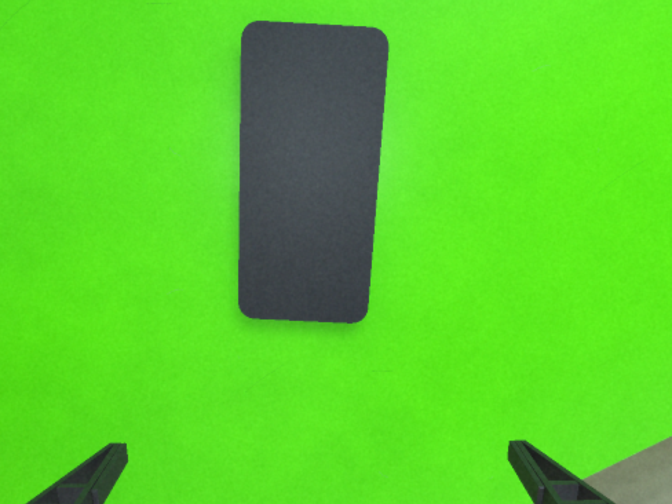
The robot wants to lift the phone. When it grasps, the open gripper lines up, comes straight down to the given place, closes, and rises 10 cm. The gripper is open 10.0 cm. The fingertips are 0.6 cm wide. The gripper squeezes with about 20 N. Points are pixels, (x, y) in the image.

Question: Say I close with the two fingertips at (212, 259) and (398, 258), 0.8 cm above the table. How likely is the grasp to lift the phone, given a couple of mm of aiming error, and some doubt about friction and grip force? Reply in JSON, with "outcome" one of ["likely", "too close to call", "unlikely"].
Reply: {"outcome": "too close to call"}
